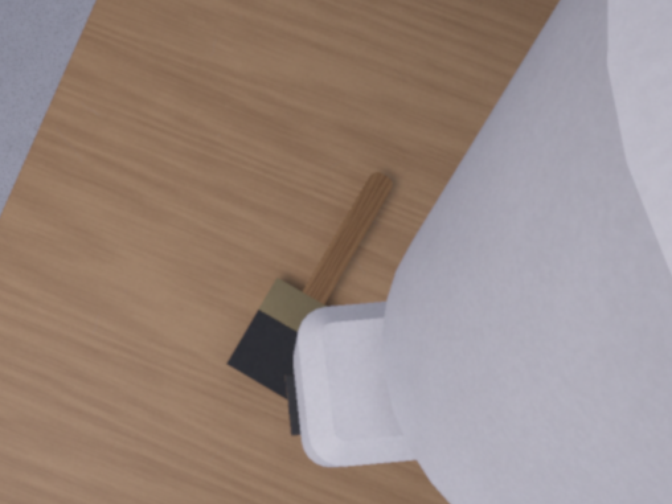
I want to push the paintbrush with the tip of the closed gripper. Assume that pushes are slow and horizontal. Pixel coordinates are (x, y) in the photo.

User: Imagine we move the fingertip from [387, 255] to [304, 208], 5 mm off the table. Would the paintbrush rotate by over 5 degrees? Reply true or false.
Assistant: true

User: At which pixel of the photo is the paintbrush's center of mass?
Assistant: [308, 305]
